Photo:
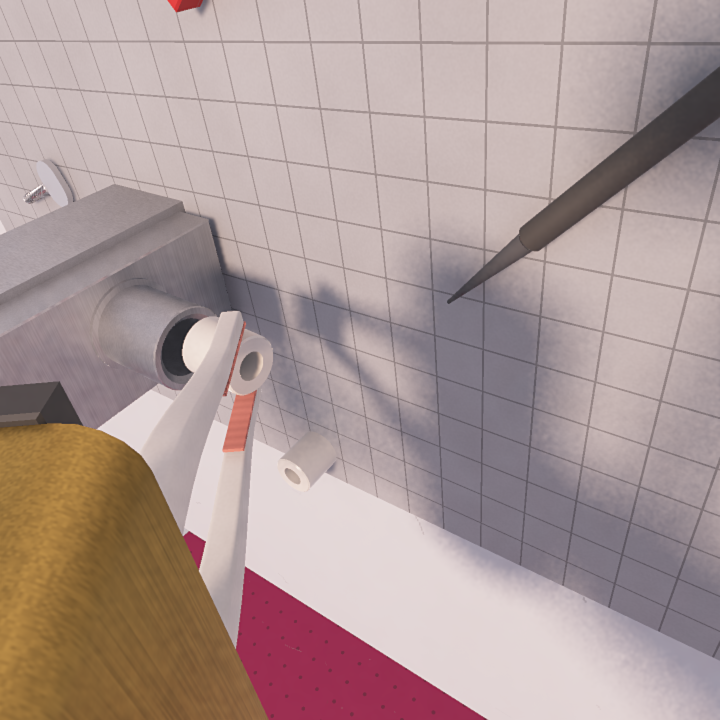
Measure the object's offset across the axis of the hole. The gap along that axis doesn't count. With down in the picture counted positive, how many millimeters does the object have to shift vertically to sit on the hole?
3 mm

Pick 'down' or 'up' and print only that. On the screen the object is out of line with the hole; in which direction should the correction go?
down

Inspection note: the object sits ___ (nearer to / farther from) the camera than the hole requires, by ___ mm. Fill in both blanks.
Nearer to, 4 mm

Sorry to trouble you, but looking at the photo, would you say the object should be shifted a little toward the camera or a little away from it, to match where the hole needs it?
away

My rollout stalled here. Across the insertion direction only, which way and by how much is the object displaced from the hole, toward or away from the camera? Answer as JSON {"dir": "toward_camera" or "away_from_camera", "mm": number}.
{"dir": "toward_camera", "mm": 4}

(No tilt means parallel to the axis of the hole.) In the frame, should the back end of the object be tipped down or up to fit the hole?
up

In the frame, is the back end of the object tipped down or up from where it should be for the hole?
down

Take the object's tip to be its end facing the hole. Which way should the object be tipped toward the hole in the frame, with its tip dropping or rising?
dropping
